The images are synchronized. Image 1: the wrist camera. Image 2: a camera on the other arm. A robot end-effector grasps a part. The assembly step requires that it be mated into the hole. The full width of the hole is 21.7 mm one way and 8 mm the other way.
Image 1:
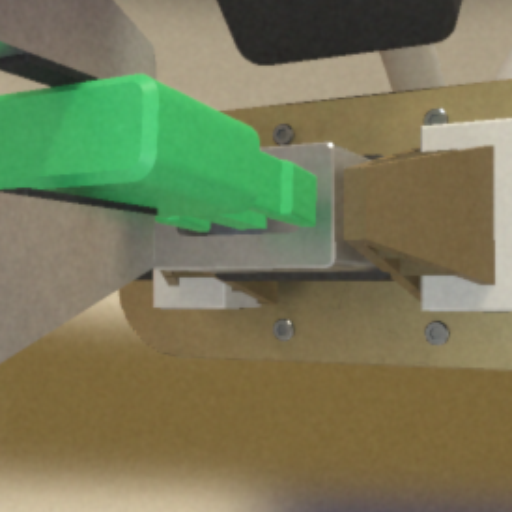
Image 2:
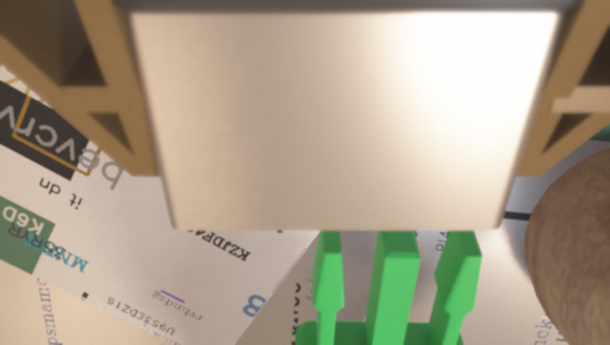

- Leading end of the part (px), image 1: [255, 204]
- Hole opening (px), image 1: [236, 208]
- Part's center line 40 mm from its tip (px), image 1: [64, 141]
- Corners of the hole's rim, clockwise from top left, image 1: [176, 187], [300, 178], [300, 232], [176, 236]
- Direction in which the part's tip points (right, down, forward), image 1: [0.48, 0.09, 0.87]
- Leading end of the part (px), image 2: [399, 234]
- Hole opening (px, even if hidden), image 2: [332, 171]
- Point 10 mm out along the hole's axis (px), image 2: [330, 235]
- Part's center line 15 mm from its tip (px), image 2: [386, 316]
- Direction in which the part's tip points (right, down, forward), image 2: [0.03, -0.81, -0.59]
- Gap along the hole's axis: 10.5 mm
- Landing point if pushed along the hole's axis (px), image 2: [409, 168]
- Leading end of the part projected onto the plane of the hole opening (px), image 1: [286, 210]
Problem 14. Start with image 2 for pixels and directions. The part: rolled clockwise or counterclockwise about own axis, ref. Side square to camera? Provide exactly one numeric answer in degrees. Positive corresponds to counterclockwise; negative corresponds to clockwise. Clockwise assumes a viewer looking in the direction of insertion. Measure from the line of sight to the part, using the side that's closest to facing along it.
-14
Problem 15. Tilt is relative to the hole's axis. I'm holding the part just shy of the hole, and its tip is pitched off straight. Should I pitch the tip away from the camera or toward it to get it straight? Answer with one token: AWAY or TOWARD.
TOWARD
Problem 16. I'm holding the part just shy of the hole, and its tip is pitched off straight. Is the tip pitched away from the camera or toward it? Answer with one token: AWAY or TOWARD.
AWAY
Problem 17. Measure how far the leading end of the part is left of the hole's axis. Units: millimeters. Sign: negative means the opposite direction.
-8.3
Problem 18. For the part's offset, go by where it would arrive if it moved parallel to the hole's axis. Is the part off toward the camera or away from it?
away
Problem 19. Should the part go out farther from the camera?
No
